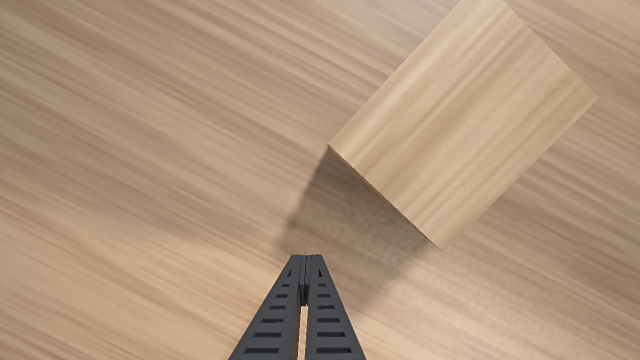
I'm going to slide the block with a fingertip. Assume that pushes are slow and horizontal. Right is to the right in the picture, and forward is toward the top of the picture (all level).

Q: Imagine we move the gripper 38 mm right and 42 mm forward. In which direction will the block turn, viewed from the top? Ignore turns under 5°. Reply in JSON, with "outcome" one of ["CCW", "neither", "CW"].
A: {"outcome": "neither"}

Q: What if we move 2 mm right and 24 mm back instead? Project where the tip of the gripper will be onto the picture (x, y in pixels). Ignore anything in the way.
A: (312, 315)

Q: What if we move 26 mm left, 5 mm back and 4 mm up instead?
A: (250, 278)

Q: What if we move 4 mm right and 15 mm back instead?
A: (316, 297)

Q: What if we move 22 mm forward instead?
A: (307, 219)

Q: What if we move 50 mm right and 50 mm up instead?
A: (464, 330)

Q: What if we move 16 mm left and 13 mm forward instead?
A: (272, 238)

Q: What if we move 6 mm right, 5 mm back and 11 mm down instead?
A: (320, 266)
